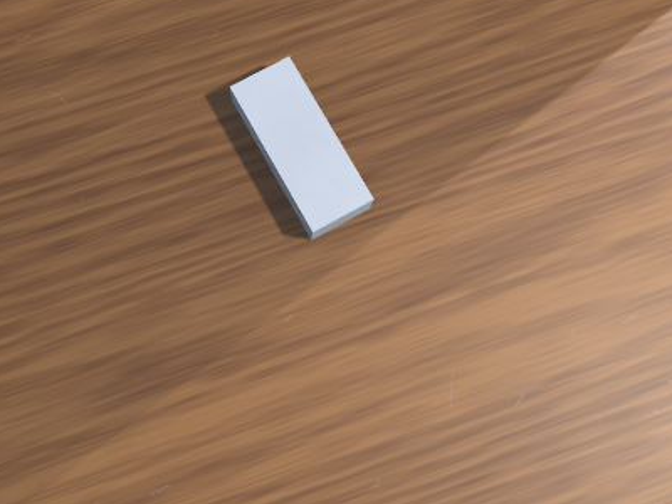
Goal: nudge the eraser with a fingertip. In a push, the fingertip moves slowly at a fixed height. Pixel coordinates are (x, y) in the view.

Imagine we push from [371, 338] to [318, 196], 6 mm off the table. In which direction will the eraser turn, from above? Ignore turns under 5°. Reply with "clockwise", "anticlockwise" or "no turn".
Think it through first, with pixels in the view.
In the view, it goes mostly up.
The center of mass is at [300, 148].
The push's line passes through the center of mass.
Pushing up, through the center of mass, slides it with almost no turn.
Answer: no turn
